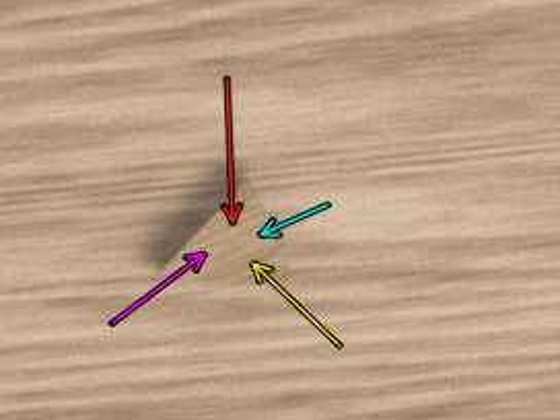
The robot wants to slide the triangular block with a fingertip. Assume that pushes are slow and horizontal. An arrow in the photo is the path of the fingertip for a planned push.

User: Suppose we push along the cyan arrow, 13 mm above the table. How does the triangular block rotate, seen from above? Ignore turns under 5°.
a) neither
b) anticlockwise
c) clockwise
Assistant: a
